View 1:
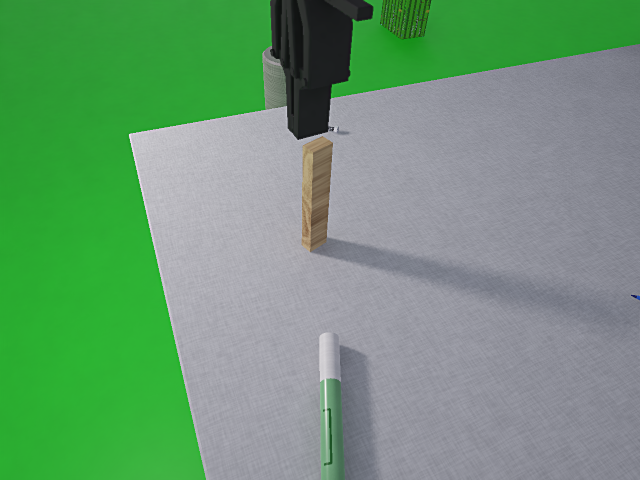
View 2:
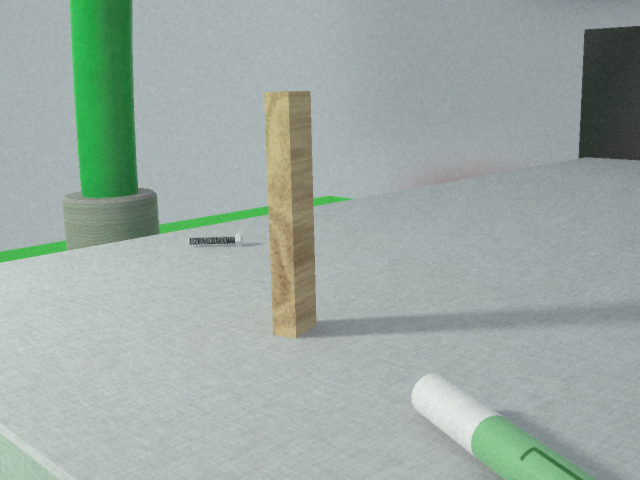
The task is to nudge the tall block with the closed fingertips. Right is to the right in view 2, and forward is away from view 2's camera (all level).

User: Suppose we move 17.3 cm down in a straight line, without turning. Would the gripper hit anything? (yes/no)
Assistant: yes
